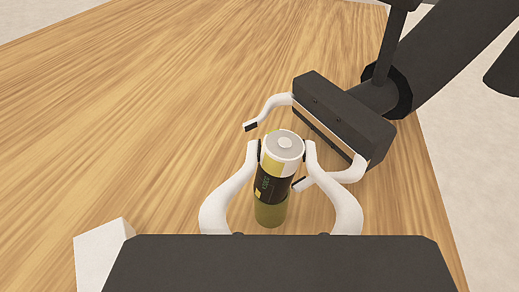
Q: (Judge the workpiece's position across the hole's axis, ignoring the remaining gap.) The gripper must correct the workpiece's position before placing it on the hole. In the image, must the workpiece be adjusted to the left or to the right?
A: To the right
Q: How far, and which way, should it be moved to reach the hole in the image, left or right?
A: 1.4 mm right
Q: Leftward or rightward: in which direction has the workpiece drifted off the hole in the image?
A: Leftward
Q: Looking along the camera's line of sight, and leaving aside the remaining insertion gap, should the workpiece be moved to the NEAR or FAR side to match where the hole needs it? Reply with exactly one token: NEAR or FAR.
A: FAR
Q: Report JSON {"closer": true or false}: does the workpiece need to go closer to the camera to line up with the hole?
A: {"closer": false}
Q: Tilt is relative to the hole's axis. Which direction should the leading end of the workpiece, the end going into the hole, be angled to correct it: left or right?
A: right
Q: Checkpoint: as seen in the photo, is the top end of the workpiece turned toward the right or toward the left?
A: right
